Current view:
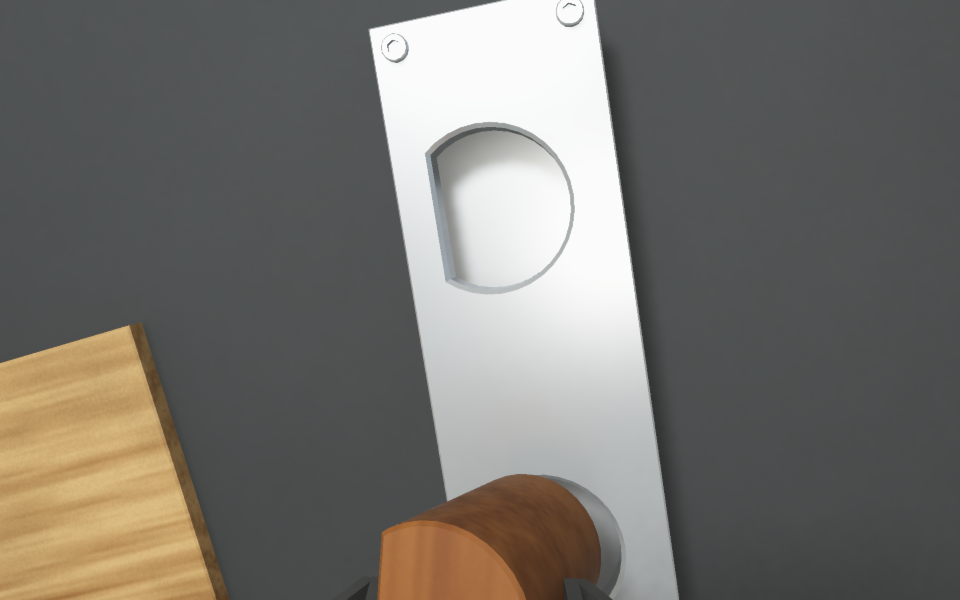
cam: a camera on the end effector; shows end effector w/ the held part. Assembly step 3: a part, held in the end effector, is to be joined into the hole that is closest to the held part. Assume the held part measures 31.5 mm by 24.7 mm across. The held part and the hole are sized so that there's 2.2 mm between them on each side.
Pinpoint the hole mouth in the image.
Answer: (542, 554)
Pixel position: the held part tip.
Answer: (526, 549)
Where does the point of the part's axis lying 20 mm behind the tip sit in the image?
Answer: (496, 574)
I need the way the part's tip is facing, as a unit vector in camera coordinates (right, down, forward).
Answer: [0.34, 0.07, 0.94]
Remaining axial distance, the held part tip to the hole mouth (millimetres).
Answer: 15.5 mm
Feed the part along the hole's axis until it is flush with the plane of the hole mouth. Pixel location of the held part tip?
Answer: (532, 520)
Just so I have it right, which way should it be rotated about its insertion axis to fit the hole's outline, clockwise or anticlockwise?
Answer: Anticlockwise
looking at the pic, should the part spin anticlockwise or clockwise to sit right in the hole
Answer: anticlockwise
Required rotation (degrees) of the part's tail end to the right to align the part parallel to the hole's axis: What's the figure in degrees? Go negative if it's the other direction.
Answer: 12.8
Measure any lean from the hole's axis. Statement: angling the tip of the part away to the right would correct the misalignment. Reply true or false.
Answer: false
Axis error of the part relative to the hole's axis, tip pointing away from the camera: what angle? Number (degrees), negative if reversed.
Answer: 8.4
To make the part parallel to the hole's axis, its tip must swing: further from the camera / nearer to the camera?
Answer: Nearer
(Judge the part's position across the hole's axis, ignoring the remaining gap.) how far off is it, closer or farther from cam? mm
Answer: closer, 7.4 mm
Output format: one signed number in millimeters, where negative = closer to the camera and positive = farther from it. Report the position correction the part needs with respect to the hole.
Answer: 7.4
